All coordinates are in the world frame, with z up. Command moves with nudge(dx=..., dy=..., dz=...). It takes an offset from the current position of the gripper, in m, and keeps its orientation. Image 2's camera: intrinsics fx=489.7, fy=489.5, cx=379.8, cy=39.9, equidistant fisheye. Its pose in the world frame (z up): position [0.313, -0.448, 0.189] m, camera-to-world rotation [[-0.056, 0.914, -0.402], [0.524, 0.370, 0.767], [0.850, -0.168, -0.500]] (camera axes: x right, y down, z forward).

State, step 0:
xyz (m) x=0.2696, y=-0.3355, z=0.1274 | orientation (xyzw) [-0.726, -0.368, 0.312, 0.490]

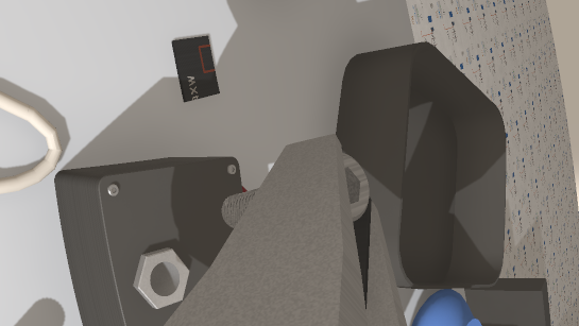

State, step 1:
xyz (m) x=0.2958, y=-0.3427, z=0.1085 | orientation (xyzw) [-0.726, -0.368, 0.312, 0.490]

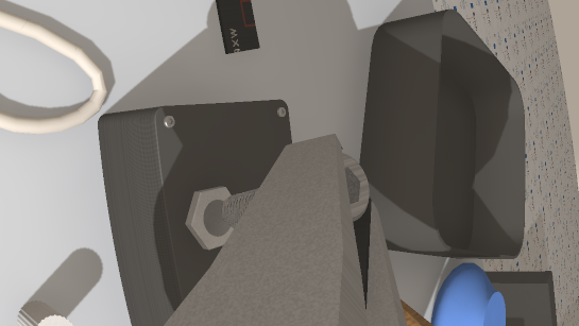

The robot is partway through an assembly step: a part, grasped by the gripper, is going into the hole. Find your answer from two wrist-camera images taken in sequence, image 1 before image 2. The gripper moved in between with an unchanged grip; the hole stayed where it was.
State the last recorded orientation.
[-0.726, -0.368, 0.312, 0.490]
